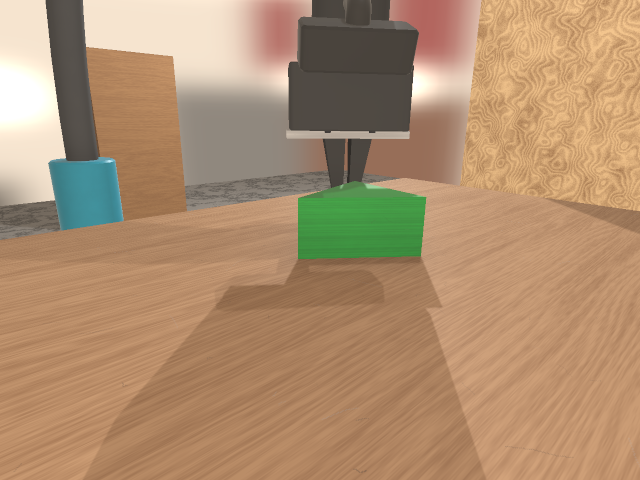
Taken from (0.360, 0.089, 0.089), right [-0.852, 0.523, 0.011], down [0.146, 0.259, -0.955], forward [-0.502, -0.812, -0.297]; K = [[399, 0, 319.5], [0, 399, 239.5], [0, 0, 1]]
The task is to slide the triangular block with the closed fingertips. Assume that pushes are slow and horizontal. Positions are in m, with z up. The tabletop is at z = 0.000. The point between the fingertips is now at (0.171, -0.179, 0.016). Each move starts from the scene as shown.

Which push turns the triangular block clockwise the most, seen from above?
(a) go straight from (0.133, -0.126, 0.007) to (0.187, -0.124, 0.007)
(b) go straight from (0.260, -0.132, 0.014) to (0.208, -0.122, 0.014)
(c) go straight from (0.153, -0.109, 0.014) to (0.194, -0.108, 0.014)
(c)
